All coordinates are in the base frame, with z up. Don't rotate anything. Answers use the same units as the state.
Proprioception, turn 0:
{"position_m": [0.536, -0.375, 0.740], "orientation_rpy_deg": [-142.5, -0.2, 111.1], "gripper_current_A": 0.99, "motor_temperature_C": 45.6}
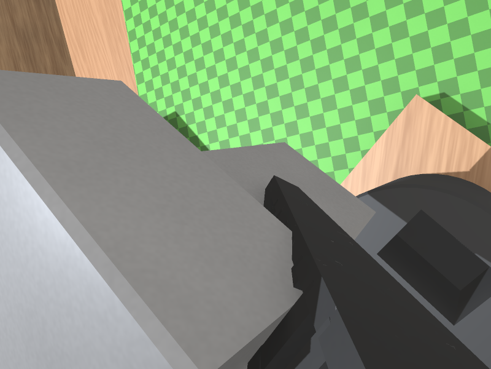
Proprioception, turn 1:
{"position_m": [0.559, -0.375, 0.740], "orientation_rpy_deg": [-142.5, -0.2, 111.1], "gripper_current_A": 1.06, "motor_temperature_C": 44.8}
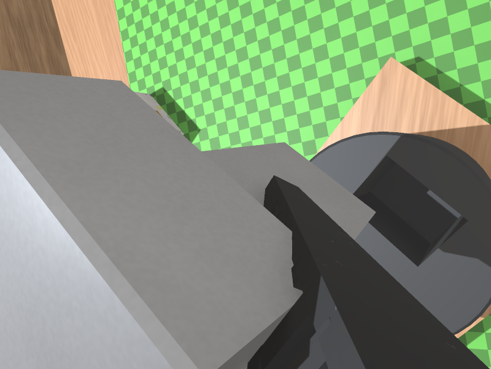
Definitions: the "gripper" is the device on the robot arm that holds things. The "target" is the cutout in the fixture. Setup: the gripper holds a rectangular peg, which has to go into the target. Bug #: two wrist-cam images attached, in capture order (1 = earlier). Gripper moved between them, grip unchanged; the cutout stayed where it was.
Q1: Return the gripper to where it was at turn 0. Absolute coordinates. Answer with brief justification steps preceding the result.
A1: Now at [0.559, -0.375, 0.740]
Move by [-0.023, 0.000, 0.000]
x: 0.559 - 0.023 = 0.536
y: -0.375 + 0.000 = -0.375
z: 0.740 + 0.000 = 0.740
Answer: [0.536, -0.375, 0.740]
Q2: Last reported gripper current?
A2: 1.06 A
